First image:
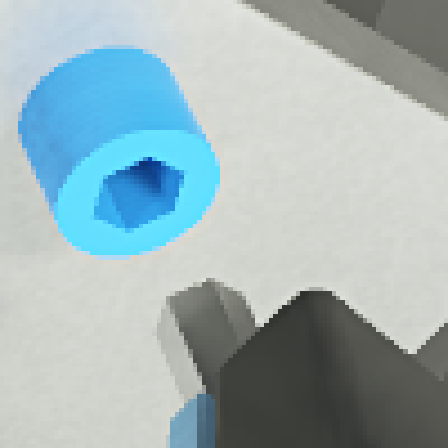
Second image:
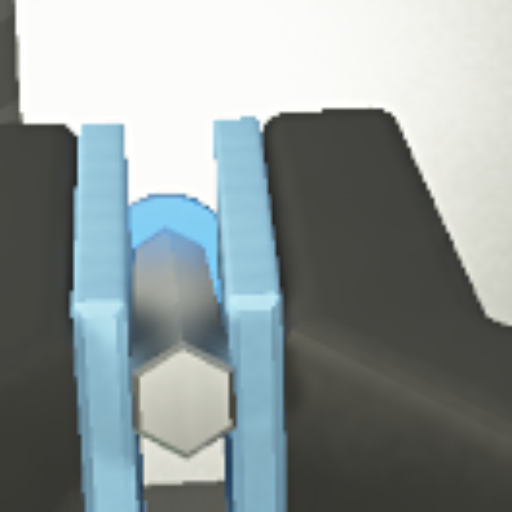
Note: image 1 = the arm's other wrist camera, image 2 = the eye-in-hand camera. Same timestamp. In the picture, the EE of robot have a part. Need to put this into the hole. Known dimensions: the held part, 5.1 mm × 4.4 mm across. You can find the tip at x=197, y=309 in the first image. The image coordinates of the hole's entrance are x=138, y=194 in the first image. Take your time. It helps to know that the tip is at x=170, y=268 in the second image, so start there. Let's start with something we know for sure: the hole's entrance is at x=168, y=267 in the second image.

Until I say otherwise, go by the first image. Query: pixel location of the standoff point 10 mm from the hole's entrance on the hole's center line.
x=199, y=321
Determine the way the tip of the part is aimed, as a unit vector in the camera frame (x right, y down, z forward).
[-0.33, -0.64, 0.69]
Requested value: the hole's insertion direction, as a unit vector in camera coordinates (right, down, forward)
[-0.37, -0.65, 0.67]
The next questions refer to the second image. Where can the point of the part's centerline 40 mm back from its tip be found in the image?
x=182, y=385
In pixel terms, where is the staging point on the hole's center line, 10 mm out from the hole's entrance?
x=168, y=281
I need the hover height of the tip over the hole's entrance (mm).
8.6 mm
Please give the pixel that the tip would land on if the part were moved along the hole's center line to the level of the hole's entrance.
x=170, y=256
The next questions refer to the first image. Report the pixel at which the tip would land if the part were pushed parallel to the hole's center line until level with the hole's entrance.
x=145, y=201
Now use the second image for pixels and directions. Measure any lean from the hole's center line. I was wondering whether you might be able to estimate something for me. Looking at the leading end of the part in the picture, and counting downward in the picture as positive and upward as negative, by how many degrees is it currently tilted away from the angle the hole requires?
-2°
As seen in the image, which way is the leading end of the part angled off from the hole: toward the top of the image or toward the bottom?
top
